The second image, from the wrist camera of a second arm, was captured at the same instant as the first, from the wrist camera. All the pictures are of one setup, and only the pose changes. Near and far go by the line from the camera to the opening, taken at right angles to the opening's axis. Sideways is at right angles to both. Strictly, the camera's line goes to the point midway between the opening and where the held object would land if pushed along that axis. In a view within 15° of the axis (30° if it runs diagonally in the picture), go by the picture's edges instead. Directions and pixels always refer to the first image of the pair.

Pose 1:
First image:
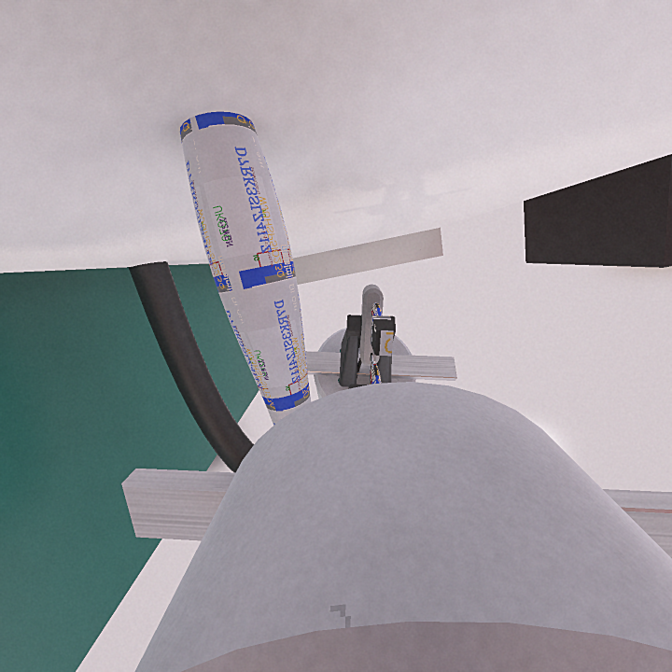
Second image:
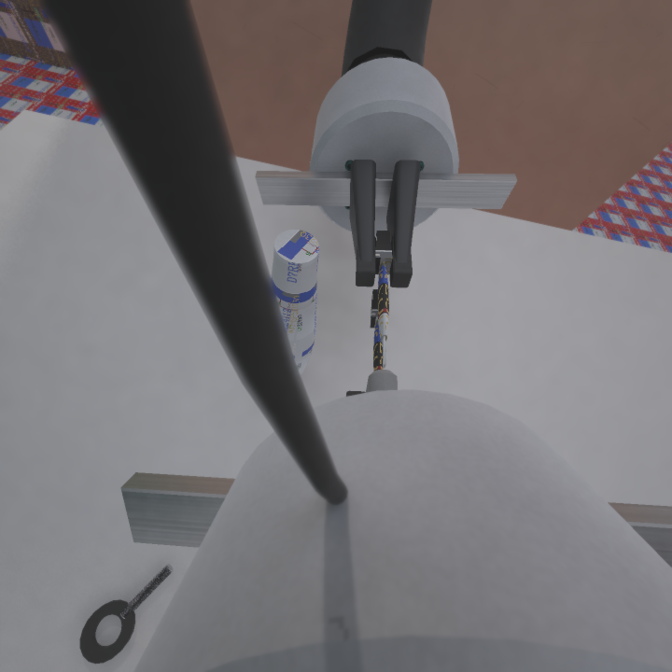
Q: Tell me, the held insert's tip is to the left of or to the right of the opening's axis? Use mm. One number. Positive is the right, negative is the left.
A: 0.0

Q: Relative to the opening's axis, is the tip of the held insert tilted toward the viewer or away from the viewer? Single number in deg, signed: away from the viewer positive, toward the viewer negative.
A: 0
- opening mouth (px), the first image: (371, 357)
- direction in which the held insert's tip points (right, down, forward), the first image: [0.06, -0.30, 0.95]

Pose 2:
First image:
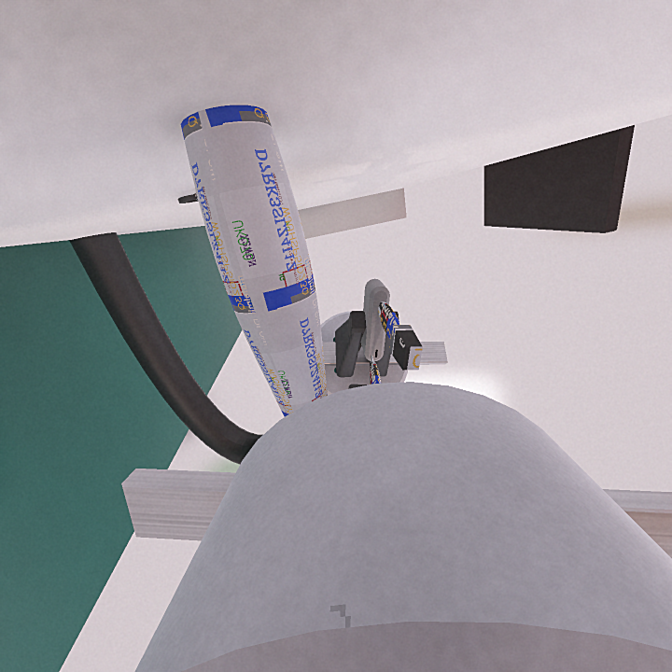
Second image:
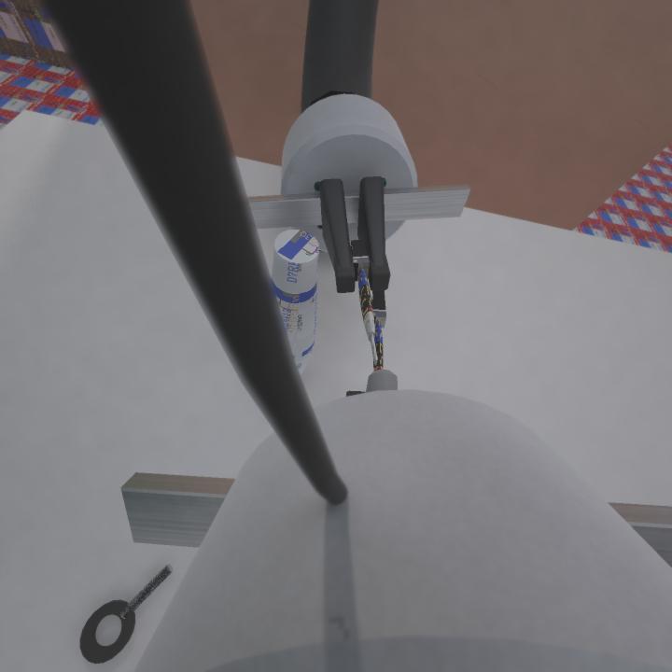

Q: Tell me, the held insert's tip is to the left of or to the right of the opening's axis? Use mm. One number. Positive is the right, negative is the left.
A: -3.5

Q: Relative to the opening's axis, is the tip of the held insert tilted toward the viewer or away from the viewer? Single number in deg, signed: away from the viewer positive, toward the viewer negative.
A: 10
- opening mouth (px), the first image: (376, 353)
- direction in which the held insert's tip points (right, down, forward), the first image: [0.06, -0.30, 0.95]
